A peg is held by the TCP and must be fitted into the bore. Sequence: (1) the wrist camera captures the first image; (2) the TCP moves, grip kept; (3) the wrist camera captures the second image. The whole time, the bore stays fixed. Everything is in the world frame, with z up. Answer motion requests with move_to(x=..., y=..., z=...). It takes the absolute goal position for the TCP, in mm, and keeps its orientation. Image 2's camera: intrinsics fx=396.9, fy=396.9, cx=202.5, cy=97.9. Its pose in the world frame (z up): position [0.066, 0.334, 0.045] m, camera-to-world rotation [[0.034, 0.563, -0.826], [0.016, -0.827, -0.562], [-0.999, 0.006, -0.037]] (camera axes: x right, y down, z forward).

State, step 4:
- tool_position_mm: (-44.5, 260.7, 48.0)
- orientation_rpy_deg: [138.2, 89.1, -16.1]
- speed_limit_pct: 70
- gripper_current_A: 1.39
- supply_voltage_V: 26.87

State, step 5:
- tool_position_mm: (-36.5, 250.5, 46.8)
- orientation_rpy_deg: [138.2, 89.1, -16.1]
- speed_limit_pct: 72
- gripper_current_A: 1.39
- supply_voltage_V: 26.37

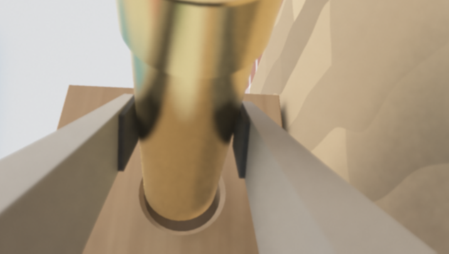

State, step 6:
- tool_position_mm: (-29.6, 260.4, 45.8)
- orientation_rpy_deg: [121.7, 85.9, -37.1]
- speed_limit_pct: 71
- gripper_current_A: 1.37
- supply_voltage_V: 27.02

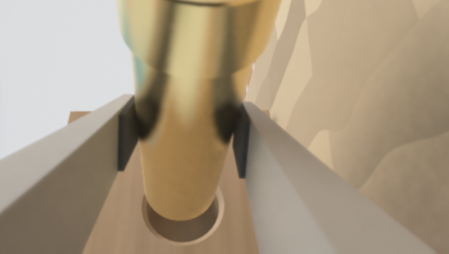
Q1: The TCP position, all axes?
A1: (-29.6, 260.4, 45.8)
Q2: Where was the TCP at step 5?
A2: (-36.5, 250.5, 46.8)
